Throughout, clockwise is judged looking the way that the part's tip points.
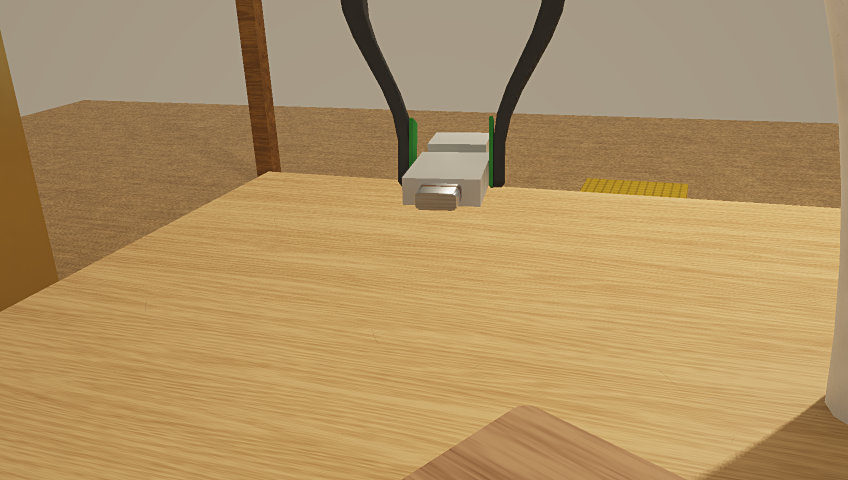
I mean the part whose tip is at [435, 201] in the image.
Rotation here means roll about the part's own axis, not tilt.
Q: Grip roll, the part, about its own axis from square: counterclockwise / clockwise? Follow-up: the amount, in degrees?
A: counterclockwise, 1°
